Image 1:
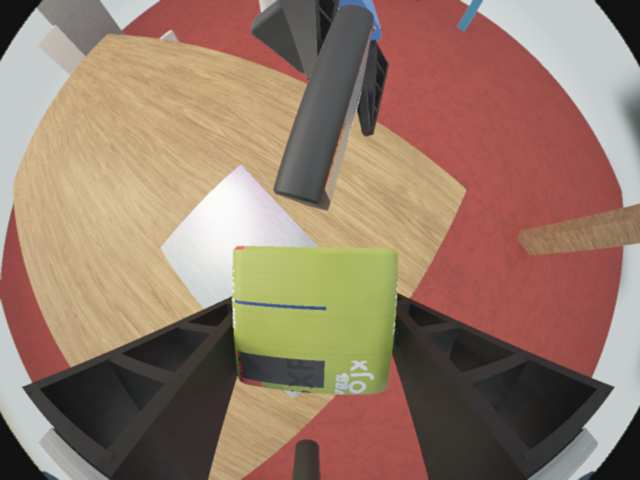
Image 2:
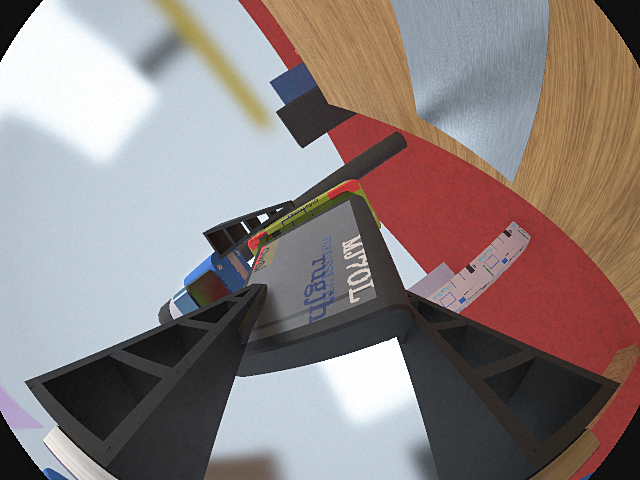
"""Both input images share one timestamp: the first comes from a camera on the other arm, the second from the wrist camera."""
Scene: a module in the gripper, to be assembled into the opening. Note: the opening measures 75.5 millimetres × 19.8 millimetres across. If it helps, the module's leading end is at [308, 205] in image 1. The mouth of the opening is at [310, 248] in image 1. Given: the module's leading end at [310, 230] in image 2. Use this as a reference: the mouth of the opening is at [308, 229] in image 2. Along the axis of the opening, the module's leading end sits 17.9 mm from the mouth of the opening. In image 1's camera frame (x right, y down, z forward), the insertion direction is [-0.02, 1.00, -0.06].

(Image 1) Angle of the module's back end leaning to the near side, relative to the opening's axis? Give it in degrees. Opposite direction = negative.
10

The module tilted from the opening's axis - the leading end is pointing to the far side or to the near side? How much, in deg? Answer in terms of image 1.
far side, 10°

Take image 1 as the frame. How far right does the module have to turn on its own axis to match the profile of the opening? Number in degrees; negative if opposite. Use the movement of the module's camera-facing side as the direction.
-1

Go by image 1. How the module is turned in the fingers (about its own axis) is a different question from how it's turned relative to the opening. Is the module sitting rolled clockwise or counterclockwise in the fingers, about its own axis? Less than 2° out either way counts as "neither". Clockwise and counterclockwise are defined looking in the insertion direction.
counterclockwise

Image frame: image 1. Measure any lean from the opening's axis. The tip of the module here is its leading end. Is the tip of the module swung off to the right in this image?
No.

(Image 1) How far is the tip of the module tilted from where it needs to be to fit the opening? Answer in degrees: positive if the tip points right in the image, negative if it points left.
-14°

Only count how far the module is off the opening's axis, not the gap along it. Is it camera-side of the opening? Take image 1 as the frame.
No.

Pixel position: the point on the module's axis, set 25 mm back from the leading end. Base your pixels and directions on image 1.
[325, 147]

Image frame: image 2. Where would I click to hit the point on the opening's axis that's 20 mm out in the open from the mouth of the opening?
[306, 236]

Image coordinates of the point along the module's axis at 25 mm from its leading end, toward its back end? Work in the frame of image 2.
[307, 256]

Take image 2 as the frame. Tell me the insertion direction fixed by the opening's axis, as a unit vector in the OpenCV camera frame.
[0.02, -0.22, 0.98]

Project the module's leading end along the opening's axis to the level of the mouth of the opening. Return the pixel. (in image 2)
[311, 225]

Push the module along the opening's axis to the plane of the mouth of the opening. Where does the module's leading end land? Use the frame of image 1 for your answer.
[307, 248]
